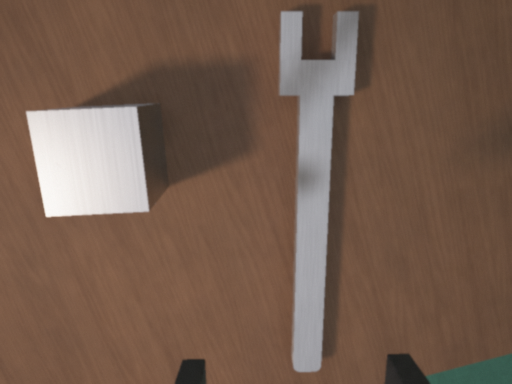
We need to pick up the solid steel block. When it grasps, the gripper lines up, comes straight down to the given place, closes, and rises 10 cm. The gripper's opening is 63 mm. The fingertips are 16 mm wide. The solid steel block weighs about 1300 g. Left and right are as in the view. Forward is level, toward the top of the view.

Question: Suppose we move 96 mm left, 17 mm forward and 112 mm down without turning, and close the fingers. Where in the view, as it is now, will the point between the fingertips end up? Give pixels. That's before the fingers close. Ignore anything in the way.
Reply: [118, 224]

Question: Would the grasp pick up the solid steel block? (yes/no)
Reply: no

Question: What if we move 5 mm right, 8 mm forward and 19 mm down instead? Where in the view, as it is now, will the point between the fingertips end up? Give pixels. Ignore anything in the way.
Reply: [303, 322]

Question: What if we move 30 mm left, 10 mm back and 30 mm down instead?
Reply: [218, 346]
